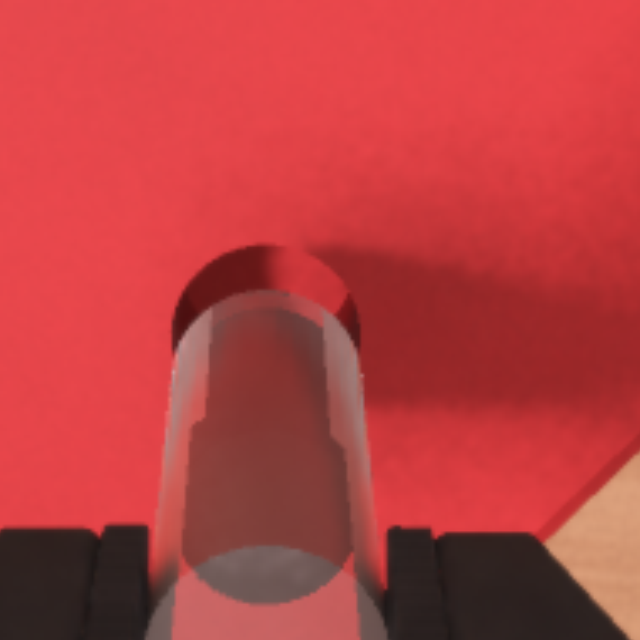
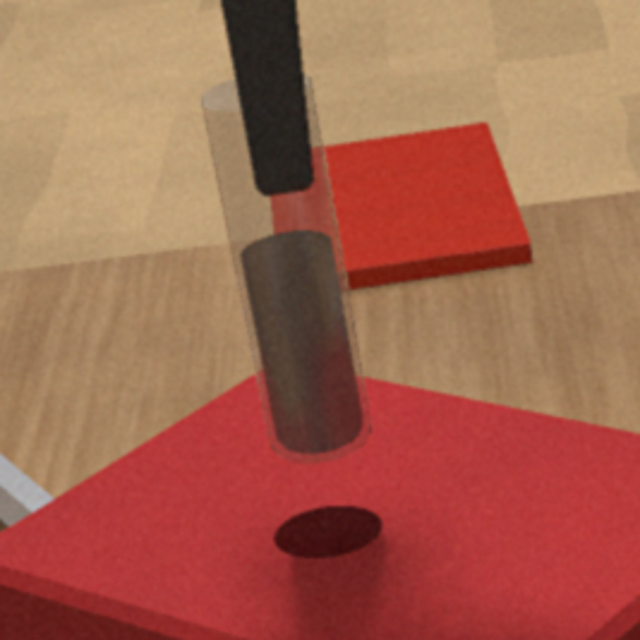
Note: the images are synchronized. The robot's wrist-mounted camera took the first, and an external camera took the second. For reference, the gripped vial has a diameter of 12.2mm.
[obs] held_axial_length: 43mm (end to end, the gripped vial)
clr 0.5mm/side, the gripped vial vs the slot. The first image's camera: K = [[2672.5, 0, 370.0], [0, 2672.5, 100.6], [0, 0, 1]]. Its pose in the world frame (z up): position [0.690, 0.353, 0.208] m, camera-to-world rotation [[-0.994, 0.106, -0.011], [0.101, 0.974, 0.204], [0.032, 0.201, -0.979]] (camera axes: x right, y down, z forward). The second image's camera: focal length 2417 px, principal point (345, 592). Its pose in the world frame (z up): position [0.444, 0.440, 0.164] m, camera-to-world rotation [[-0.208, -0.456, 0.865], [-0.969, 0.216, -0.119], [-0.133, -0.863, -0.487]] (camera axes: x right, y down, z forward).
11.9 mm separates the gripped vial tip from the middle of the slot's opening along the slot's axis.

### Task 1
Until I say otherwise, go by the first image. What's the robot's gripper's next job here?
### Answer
Move the gripped vial 0.9 mm to the far side. Then push it straight in.
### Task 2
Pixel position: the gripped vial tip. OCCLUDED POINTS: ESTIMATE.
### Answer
(266, 375)
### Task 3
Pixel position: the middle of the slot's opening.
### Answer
(265, 336)
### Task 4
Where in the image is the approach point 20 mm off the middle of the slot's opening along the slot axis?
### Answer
(263, 429)
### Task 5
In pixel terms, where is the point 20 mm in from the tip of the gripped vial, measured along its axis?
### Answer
(266, 490)
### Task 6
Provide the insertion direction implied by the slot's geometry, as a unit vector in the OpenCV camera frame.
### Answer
[-0.03, -0.20, 0.98]
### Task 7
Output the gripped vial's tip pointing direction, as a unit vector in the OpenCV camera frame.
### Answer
[-0.04, -0.23, 0.97]
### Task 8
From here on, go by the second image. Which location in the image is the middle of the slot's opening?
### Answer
(328, 531)
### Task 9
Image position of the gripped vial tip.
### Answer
(322, 441)
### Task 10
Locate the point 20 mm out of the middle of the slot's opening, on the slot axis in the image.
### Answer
(304, 379)
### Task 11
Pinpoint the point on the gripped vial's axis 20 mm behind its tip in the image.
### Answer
(292, 283)
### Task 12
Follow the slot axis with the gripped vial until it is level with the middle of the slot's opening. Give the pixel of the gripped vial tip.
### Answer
(335, 530)
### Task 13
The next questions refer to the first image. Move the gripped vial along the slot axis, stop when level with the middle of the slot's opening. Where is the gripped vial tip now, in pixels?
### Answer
(267, 323)
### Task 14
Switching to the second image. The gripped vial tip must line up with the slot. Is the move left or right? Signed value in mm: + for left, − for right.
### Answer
0.9
